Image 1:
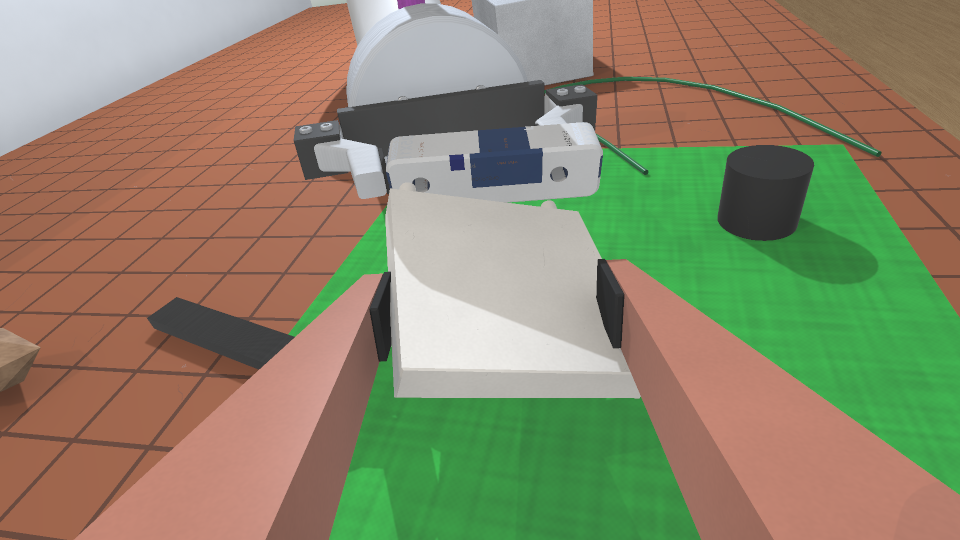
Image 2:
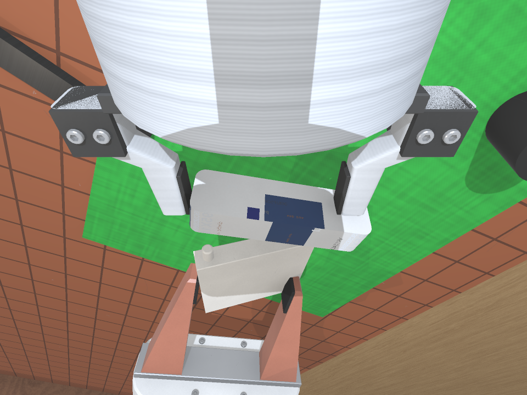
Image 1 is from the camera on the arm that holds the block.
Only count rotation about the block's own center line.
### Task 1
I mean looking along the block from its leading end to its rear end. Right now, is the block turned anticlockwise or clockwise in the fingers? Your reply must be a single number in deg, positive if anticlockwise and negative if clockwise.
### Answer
18
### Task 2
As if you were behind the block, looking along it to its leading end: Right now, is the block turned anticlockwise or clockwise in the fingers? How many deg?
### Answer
clockwise, 18 degrees
